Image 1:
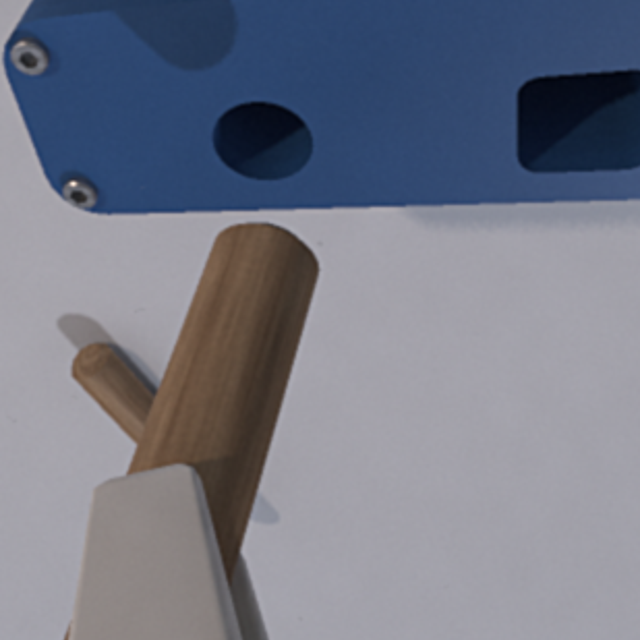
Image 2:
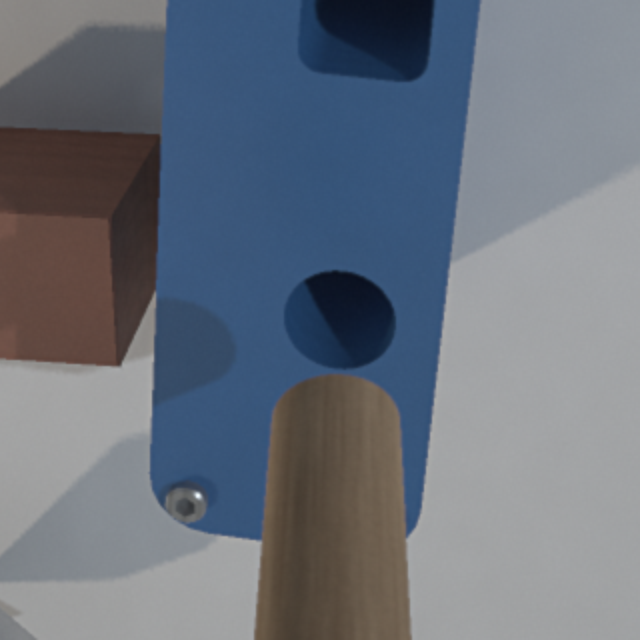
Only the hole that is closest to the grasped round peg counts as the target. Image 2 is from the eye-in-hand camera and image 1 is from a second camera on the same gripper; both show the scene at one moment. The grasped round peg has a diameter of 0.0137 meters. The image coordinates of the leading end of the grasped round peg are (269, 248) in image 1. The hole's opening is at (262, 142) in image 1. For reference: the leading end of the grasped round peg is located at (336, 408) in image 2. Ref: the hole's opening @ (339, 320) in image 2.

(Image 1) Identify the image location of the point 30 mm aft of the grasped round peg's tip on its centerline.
(201, 454)
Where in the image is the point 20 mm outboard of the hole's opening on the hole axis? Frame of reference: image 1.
(240, 236)
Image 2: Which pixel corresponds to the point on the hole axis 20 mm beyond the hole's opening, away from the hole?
(321, 429)
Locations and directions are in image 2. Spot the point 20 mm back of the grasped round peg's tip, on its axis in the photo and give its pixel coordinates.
(333, 583)
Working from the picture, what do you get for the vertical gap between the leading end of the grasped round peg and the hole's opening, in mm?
21 mm
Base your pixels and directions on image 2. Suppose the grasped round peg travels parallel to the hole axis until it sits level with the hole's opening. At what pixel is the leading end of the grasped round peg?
(353, 297)
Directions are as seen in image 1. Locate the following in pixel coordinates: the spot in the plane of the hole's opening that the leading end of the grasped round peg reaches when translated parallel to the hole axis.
(288, 148)
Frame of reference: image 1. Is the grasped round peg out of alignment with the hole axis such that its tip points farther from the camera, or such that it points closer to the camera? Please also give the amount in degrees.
closer, 8 deg
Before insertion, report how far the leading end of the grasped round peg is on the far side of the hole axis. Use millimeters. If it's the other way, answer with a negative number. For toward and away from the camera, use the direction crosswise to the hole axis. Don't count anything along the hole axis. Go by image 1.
0
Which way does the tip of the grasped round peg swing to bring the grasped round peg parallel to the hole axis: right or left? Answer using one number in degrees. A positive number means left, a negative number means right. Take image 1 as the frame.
6
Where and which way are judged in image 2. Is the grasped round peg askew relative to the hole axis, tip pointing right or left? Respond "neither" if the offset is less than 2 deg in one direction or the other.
left
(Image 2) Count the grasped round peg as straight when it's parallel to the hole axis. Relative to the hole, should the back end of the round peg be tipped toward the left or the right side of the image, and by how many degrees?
Toward the left side, 6 degrees
